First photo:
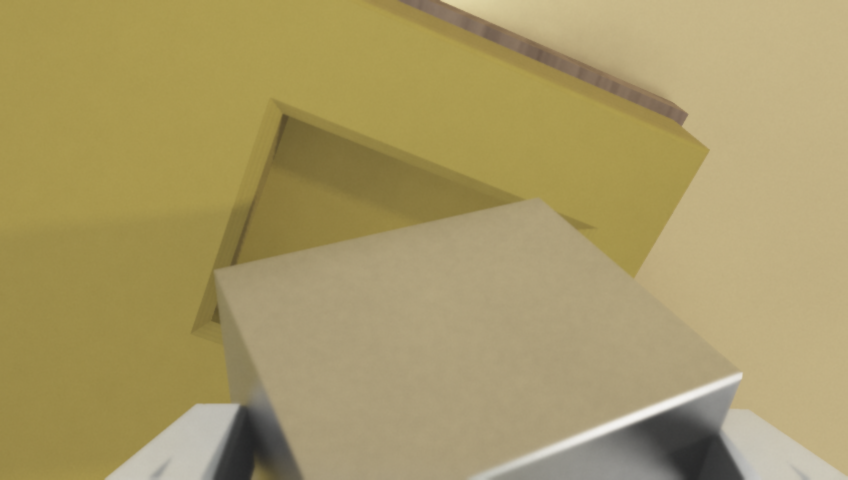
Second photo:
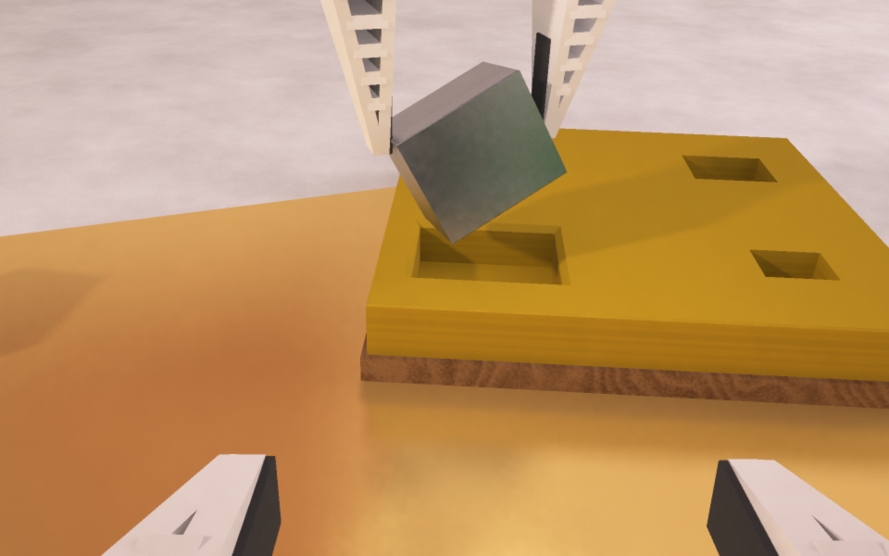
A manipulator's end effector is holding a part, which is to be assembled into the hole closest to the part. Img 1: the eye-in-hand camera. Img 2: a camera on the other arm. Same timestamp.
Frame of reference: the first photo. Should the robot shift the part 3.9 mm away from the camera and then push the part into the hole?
No. Tilt the part's back end 28° left and 9° towards the camera, pivoting on its leading end. Turn it 22° clockwise, as seen from its back end. Then make that move, and guide it straight in.
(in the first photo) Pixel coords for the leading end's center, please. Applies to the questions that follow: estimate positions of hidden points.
(386, 329)
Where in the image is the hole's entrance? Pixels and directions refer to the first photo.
(387, 282)
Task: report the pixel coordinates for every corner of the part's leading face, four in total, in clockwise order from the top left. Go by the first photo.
(212, 268), (537, 196), (508, 371), (238, 460)
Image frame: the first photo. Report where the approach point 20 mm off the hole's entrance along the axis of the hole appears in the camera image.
(380, 359)
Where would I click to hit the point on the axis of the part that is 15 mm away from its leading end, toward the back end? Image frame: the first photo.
(446, 418)
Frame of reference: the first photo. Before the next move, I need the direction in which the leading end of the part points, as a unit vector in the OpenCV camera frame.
[-0.45, -0.52, 0.73]
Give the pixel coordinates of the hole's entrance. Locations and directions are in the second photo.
(487, 249)
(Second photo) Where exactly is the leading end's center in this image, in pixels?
(493, 196)
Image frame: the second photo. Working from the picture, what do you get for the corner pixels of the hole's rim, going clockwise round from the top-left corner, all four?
(420, 222), (554, 228), (563, 281), (411, 274)
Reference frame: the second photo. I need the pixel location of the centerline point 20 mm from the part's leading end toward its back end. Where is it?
(462, 137)
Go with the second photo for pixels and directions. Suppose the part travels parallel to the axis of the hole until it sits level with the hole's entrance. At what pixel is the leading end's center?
(489, 256)
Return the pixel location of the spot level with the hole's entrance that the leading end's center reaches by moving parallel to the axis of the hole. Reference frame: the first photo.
(393, 258)
